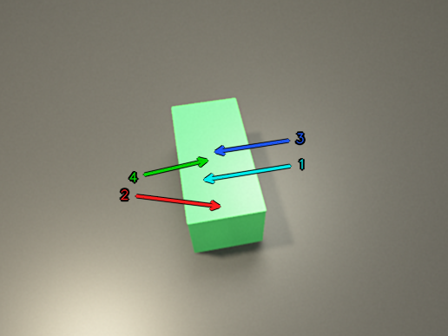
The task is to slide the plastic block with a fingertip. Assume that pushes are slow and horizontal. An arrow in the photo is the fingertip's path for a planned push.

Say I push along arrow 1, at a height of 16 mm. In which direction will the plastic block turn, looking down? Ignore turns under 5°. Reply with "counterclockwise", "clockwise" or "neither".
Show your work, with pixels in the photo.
The push goes from (289, 166) to (205, 179).
In the photo, it goes mostly left.
The center of mass is at (215, 171). Projected to the push's height, it's at (216, 177).
The push's line passes through the center of mass.
Pushing left, through the center of mass, slides it with almost no turn.
Answer: neither
